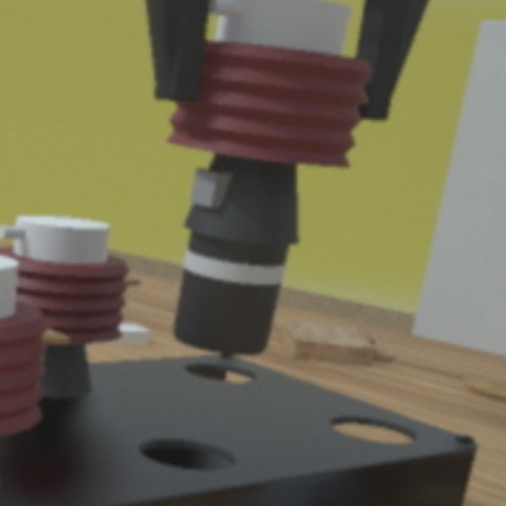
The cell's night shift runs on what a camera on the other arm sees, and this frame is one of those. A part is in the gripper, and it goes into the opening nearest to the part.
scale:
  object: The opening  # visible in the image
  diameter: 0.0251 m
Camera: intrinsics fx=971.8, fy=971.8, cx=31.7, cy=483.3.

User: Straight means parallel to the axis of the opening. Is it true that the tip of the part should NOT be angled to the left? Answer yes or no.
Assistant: yes
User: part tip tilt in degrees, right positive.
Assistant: -3
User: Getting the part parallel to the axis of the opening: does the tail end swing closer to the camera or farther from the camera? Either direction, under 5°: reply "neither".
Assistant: neither
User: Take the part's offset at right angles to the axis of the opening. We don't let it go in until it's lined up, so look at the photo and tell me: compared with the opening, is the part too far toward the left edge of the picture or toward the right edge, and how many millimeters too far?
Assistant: Toward the right edge, 4 mm
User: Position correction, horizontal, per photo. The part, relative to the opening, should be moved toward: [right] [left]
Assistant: Left
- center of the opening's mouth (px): (187, 453)
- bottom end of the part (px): (219, 342)
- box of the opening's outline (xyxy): [140, 438, 234, 469]
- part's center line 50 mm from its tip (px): (260, 135)
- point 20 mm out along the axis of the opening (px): (198, 380)
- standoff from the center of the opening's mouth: 30 mm
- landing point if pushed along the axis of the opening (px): (202, 454)
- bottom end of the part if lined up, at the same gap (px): (203, 341)
